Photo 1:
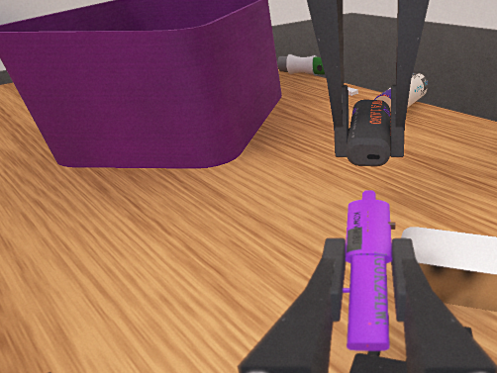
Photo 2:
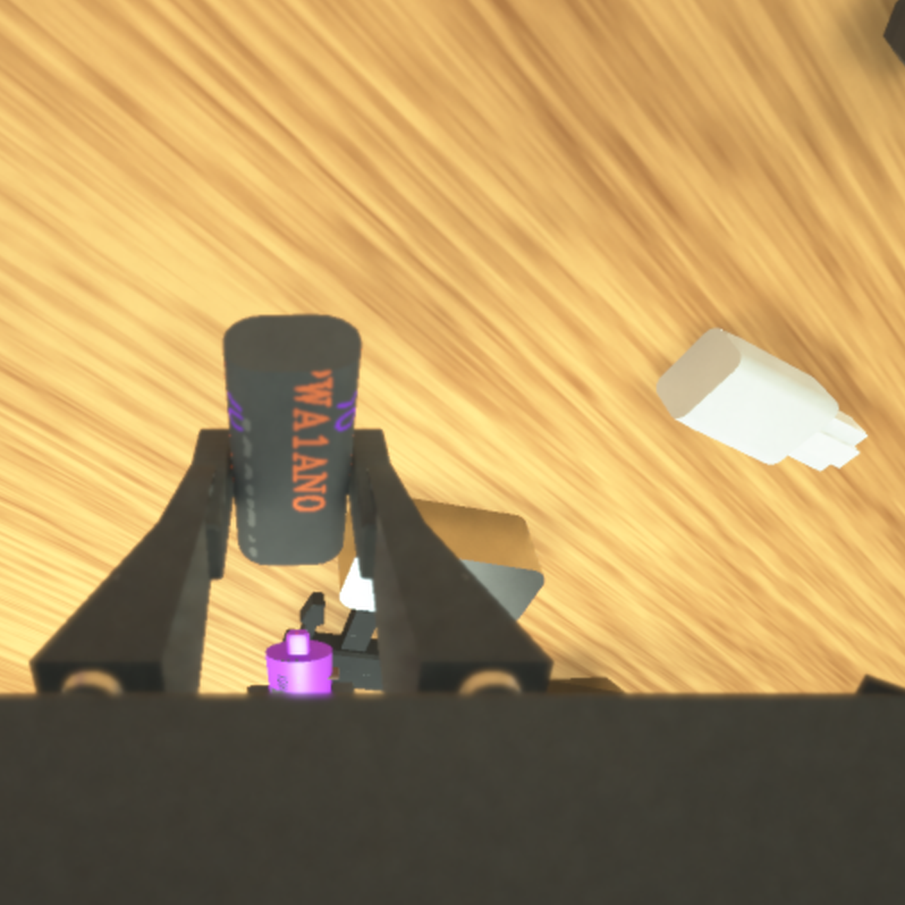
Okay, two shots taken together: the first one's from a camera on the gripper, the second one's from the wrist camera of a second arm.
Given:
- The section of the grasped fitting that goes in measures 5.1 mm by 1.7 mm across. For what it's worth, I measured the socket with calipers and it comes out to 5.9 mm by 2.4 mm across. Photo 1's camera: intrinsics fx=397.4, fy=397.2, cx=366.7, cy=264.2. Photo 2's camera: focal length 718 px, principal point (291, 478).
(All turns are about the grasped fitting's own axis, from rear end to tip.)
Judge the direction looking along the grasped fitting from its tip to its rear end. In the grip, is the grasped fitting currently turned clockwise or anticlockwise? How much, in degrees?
0°
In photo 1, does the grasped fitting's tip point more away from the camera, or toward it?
away
